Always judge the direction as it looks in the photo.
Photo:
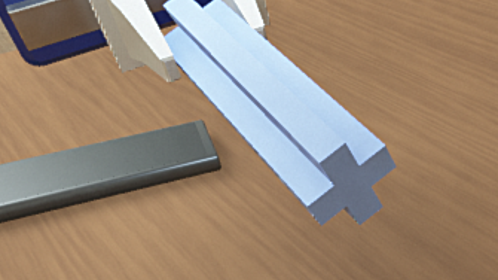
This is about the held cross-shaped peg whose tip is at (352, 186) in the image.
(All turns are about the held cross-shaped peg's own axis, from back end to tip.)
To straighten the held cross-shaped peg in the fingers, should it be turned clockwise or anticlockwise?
Clockwise
